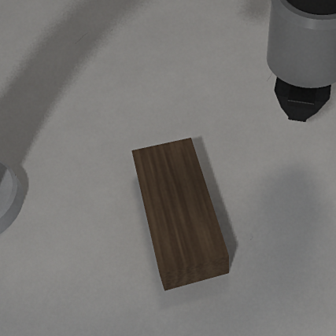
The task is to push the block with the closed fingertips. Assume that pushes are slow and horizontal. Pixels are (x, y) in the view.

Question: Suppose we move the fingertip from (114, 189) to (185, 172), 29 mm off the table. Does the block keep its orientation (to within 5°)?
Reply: No.
